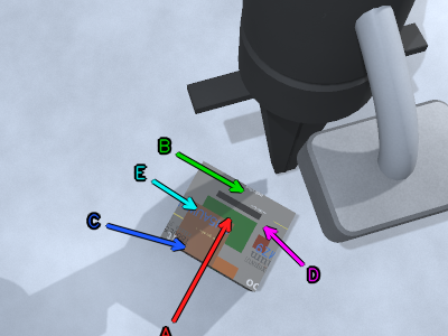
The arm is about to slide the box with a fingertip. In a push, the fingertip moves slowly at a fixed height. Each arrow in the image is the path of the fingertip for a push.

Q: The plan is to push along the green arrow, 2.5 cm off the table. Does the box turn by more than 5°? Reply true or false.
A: true
